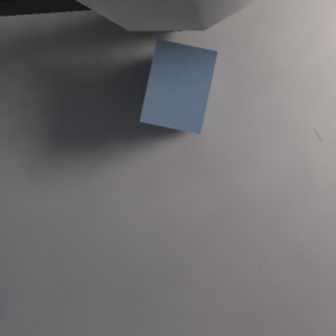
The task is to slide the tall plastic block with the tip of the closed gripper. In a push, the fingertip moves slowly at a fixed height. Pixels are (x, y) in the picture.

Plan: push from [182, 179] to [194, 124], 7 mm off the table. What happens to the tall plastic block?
It slides, and turns counterclockwise by about 15° (seen from above).
